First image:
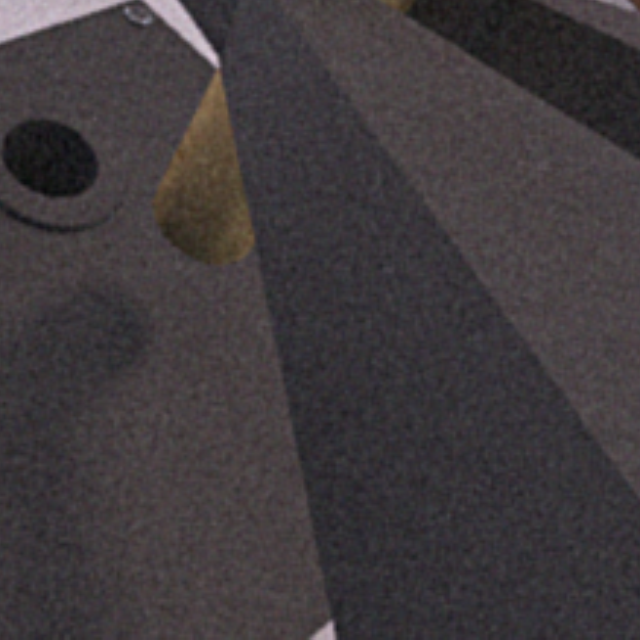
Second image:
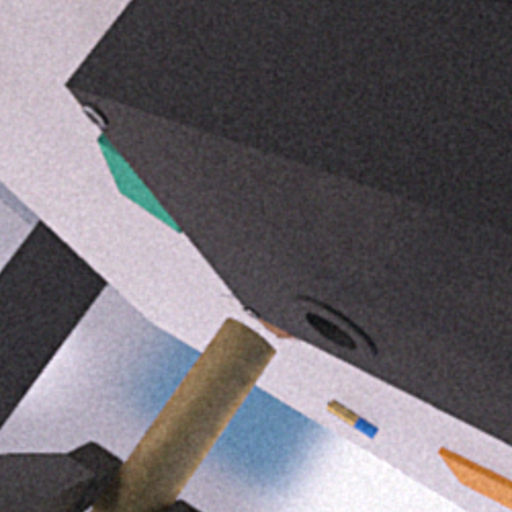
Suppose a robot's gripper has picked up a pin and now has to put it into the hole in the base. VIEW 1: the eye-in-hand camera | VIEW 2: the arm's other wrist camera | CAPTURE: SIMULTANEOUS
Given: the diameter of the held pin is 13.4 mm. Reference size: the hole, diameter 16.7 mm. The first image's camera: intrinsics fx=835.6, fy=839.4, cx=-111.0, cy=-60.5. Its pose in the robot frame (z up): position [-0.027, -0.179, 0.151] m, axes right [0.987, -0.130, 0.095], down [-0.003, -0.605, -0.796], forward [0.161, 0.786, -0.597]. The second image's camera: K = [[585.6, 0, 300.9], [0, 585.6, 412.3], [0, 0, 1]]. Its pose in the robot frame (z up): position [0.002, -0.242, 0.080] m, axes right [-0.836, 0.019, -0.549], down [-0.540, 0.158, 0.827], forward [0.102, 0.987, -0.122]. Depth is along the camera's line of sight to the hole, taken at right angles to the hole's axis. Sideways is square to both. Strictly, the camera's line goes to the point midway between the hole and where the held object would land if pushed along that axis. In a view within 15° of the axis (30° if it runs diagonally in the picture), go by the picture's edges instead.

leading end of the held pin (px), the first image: [202, 219]
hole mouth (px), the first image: [49, 156]
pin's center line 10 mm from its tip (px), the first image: [227, 175]
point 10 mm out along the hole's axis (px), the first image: [62, 117]
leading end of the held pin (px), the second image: [251, 336]
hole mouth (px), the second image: [330, 331]
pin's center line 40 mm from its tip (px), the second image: [145, 488]
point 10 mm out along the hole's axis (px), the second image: [310, 362]
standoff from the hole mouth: 17 mm
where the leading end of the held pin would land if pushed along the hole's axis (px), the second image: [294, 274]
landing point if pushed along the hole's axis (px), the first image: [165, 289]
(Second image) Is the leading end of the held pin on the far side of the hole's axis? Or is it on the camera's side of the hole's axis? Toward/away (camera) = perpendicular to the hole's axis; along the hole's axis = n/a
camera's side
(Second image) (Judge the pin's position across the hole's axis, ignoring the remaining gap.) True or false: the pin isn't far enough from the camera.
True
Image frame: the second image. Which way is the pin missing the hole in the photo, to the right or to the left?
It's missing it to the left.
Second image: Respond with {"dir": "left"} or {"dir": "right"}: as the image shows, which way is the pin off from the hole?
{"dir": "left"}
